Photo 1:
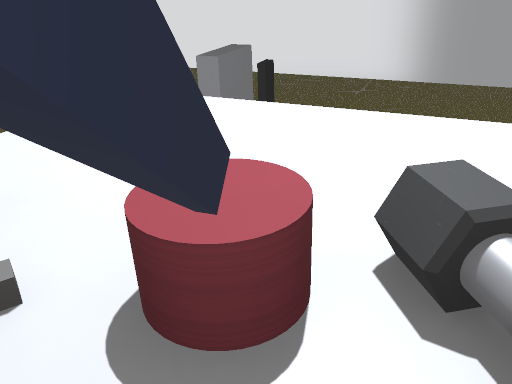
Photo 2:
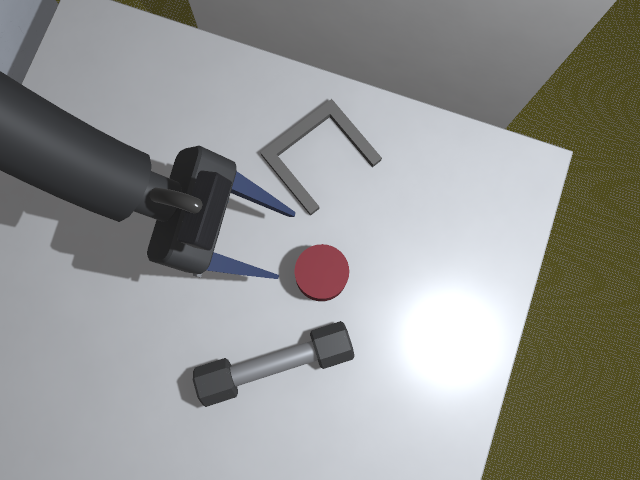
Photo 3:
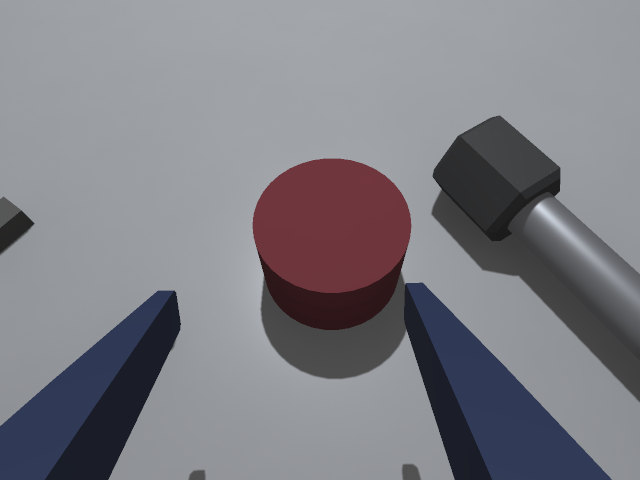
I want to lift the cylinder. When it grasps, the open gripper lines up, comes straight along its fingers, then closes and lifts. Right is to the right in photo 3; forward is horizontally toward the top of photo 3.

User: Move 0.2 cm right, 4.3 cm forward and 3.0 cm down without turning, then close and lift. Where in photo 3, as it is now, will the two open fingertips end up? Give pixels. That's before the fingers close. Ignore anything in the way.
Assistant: (219, 237) and (390, 231)

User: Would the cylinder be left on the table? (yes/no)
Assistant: yes
